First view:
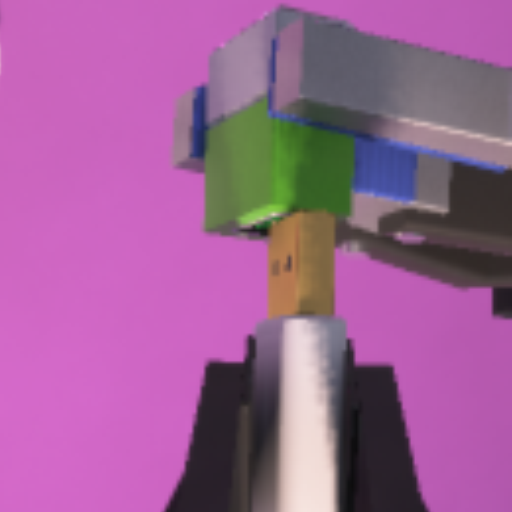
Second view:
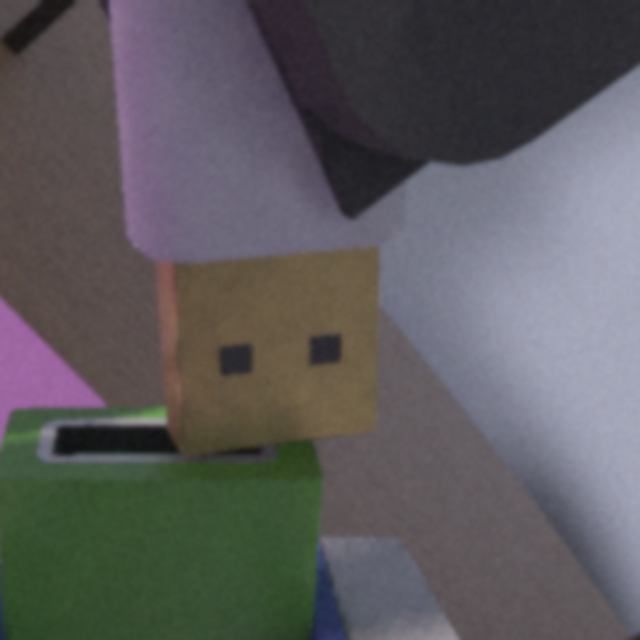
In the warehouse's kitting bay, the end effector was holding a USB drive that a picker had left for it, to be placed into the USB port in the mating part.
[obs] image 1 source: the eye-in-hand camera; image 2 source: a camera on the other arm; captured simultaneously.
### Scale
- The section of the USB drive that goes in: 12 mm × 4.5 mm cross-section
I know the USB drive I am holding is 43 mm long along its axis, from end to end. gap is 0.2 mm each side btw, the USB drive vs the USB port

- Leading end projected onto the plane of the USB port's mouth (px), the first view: (301, 214)
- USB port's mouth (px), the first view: (275, 225)
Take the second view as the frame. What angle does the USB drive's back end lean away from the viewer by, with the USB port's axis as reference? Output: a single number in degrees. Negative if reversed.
-2
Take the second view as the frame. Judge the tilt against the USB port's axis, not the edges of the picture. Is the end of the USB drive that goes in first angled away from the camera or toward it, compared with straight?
away
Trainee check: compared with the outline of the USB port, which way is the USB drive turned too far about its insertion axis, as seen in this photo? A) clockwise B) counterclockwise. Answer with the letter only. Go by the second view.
B
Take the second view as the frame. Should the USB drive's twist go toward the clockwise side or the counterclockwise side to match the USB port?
clockwise
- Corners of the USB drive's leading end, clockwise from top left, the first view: (268, 224), (299, 209), (336, 212), (303, 227)
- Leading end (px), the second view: (271, 430)
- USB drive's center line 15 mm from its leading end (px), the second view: (265, 185)
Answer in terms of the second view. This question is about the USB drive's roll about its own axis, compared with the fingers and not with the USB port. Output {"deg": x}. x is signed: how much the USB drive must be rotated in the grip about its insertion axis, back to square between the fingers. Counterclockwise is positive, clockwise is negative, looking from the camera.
{"deg": 18}
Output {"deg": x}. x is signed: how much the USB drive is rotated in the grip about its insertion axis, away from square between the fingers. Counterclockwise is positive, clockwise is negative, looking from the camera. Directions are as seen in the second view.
{"deg": -18}
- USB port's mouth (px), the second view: (157, 440)
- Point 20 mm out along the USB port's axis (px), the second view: (154, 104)
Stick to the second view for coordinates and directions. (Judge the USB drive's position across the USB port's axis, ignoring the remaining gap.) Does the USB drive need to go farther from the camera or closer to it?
Closer to the camera, by 0.6 mm.
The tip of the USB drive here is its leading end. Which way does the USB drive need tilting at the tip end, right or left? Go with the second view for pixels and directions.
Left
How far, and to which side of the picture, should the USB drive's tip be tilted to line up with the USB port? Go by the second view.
3° to the left
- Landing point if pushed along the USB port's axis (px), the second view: (270, 438)
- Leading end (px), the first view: (301, 218)
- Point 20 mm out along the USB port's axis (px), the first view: (271, 387)
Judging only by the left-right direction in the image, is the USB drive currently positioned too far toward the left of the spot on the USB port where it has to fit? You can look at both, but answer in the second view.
No
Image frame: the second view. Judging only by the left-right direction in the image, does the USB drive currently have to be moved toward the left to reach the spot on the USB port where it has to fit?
Yes
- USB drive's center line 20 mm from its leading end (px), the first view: (297, 388)
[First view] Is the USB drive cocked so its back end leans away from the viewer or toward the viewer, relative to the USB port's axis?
Away
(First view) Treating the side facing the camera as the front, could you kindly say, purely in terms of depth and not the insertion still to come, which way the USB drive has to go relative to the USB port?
Toward the back
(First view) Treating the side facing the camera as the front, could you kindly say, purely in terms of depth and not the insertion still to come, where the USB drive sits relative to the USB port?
In front of it
